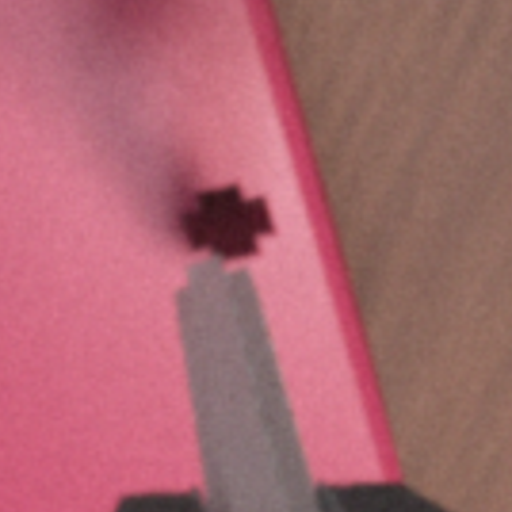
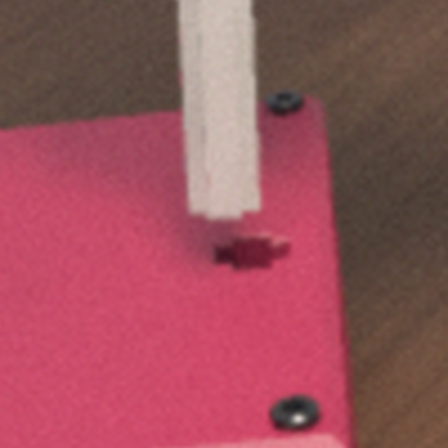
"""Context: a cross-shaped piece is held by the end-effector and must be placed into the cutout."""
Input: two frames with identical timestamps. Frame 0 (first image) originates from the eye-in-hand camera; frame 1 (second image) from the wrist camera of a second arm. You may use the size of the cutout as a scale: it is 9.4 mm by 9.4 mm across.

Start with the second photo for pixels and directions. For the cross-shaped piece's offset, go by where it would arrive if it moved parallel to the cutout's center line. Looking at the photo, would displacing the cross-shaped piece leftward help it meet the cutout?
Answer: No
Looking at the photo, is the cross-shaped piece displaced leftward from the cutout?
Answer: Yes
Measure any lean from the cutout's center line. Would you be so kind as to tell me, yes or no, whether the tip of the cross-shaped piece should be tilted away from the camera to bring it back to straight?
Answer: Yes
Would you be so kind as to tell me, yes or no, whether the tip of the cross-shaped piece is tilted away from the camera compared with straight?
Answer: No
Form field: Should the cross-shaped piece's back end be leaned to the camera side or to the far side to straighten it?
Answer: The back end should be leaned 6° to the camera side.
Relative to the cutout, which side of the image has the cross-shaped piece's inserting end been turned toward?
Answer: Left
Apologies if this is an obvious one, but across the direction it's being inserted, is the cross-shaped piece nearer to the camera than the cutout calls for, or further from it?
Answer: nearer
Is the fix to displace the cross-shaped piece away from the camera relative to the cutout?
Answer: Yes
